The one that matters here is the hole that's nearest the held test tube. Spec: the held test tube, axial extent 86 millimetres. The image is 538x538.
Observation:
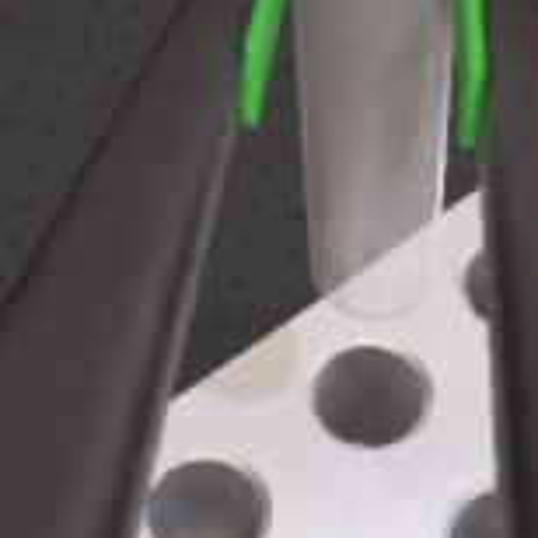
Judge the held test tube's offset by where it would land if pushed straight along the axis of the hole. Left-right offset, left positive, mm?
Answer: 2 mm
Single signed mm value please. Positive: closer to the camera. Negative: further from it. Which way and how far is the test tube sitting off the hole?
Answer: 3
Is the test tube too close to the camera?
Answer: Yes.
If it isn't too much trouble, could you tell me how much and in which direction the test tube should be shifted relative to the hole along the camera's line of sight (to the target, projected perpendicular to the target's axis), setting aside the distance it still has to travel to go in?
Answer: 3 mm away from the camera
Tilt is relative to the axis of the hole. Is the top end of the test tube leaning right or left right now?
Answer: Left
